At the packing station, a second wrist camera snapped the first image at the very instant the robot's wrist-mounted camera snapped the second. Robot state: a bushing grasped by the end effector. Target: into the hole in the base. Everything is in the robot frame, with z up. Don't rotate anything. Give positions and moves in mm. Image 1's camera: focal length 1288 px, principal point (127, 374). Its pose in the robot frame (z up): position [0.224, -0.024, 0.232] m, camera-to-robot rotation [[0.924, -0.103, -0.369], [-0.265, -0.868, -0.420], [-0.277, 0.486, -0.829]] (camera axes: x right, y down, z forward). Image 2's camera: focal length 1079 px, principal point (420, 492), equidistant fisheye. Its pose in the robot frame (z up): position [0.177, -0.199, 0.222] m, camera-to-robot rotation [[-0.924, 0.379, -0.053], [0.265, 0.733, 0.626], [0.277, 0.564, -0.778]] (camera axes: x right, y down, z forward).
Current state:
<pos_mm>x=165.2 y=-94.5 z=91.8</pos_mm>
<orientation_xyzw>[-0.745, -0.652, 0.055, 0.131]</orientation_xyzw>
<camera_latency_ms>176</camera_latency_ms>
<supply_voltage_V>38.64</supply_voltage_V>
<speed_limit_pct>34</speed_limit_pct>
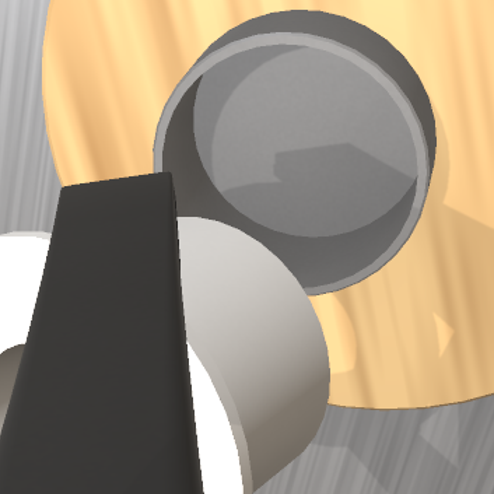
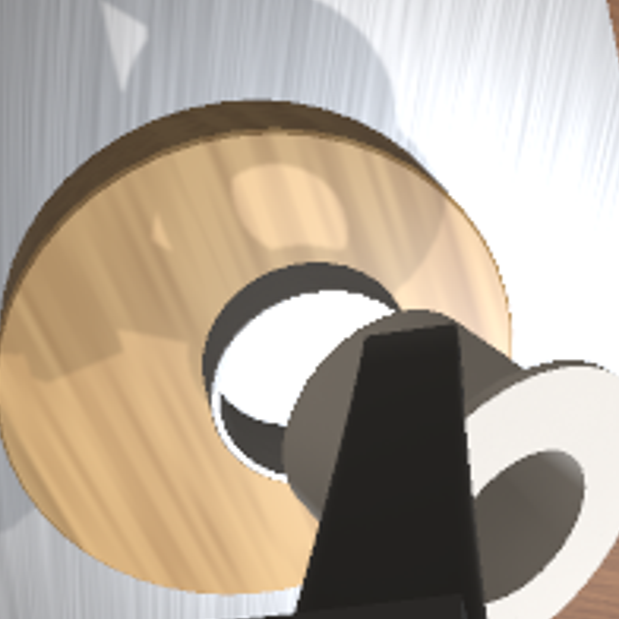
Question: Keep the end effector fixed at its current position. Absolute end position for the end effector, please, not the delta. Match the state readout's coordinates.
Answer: x=165.2 y=-94.5 z=91.8
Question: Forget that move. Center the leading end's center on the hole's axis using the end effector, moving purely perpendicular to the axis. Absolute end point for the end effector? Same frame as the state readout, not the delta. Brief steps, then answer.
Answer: Now at x=165.2 y=-94.5 z=91.8
Move by x=8.0 y=12.3 z=0.0
x: 165.2 + 8.0 = 173.2
y: -94.5 + 12.3 = -82.2
z: 91.8 + 0.0 = 91.8
Answer: x=173.2 y=-82.2 z=91.8
